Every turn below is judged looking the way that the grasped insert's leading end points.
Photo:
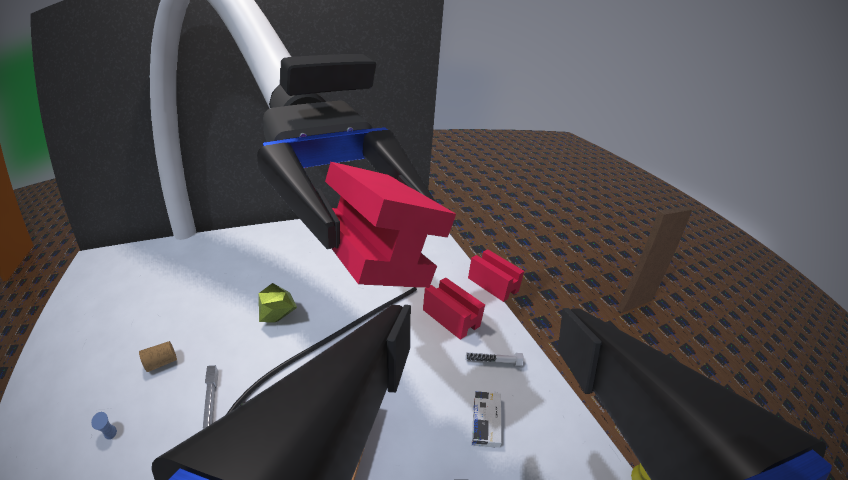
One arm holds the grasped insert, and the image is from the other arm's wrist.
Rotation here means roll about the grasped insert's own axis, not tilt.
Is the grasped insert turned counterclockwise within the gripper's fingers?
yes
